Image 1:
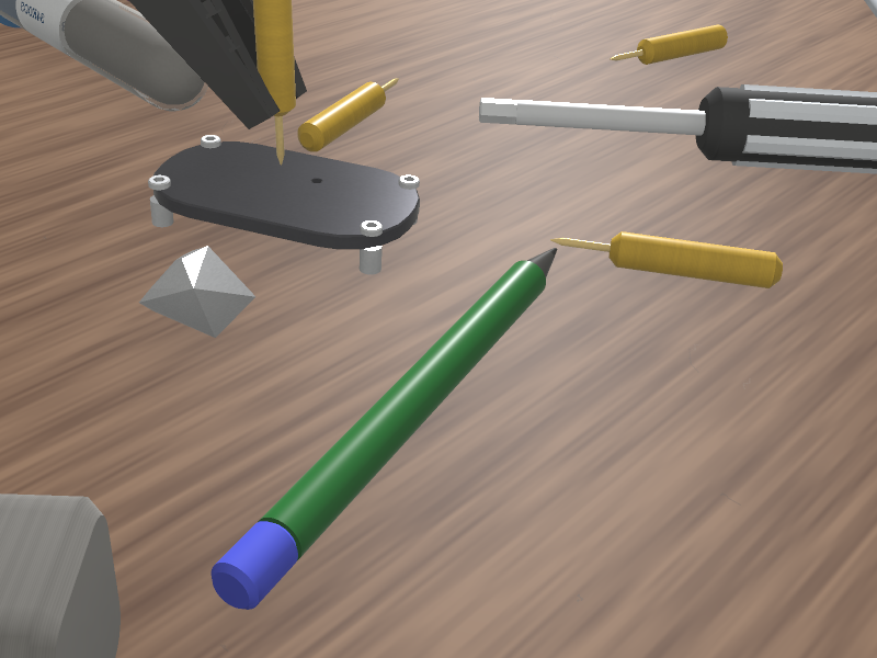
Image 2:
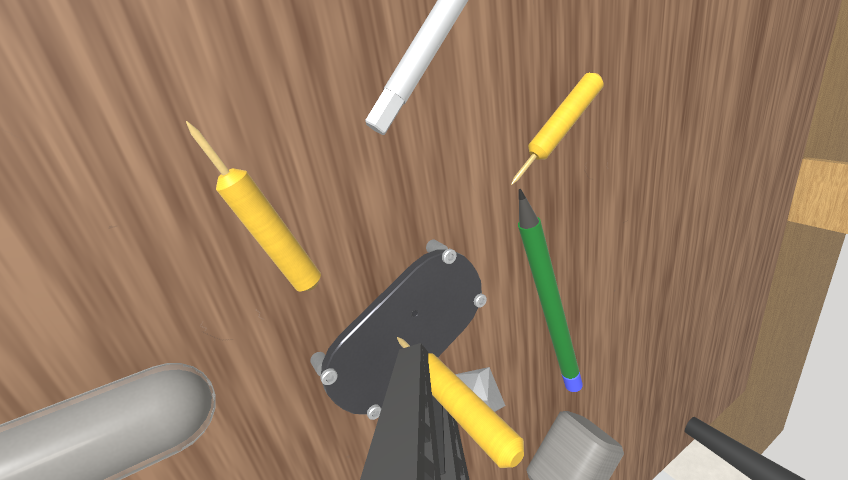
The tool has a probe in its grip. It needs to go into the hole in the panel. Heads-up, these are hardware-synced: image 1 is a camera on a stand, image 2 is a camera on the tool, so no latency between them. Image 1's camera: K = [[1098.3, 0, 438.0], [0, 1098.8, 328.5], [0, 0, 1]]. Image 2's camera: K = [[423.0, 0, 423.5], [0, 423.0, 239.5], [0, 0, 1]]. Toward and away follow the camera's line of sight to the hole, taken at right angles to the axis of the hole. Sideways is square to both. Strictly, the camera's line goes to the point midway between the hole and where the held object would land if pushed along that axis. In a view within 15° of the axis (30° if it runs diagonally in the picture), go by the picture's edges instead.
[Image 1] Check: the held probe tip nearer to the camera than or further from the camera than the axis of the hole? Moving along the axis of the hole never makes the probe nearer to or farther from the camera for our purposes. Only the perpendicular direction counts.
Further

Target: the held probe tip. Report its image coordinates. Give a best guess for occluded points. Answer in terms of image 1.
[281, 164]

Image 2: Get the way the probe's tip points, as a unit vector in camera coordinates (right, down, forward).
[-0.56, -0.35, 0.75]

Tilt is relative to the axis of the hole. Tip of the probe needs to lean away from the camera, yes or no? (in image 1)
No

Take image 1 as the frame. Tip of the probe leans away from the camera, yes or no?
Yes

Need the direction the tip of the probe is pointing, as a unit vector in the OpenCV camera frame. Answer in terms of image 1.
[-0.04, 0.78, 0.62]

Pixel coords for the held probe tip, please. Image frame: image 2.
[397, 337]

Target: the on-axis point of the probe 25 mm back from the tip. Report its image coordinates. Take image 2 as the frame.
[443, 384]

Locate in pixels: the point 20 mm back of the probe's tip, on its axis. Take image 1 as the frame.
[277, 88]

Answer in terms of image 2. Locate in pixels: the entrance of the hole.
[414, 313]

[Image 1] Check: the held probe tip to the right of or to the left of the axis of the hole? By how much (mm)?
8 mm left

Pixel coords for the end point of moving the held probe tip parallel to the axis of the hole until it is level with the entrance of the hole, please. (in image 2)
[394, 334]

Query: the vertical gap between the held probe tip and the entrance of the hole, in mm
2

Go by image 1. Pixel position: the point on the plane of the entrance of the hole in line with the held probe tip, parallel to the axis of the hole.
[281, 172]

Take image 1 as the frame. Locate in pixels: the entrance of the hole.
[316, 180]
